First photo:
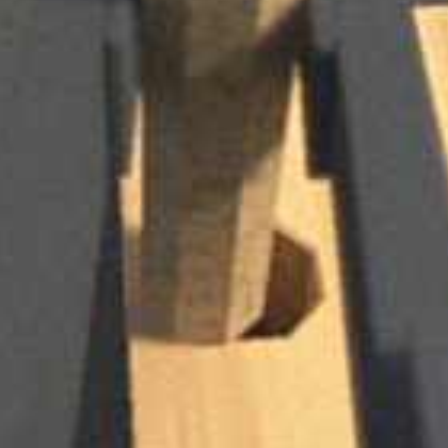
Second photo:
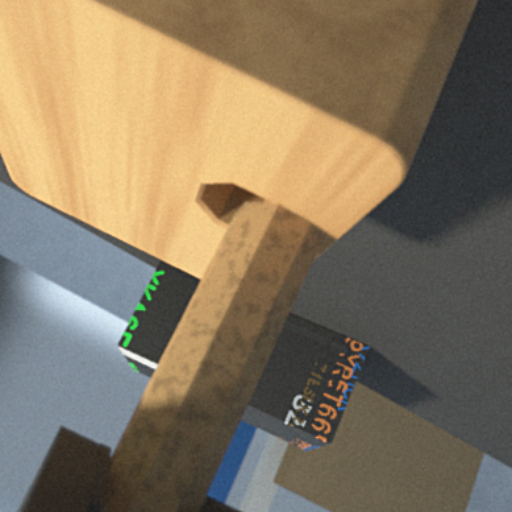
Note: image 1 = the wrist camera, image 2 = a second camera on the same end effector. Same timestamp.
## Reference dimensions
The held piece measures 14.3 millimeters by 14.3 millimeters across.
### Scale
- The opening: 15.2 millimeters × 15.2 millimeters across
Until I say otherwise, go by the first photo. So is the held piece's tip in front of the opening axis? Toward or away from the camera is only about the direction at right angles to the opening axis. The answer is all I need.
Yes
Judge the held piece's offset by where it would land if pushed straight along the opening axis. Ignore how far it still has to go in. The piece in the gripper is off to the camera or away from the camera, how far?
To the camera, 2.2 mm.
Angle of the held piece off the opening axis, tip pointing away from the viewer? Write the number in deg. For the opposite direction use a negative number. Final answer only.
+1
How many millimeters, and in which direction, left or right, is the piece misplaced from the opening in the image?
6.3 mm, left
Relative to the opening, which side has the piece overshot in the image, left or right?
Left
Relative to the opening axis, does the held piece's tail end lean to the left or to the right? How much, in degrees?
1 degree right
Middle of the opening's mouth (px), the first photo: (254, 277)
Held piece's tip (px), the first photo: (201, 289)
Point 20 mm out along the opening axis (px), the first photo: (262, 186)
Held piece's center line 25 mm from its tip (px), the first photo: (209, 177)
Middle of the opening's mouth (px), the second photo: (240, 213)
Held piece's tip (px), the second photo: (276, 229)
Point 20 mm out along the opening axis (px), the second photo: (191, 314)
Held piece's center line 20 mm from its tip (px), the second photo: (227, 331)
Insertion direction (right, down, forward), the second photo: [0.43, -0.87, 0.23]
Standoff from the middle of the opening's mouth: 0.4 mm
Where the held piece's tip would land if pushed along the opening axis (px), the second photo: (277, 227)
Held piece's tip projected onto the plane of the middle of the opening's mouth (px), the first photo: (201, 291)
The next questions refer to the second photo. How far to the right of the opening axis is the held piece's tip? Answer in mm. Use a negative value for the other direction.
+6.7
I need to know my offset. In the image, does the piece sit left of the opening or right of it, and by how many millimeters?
Right of it, 6.7 mm
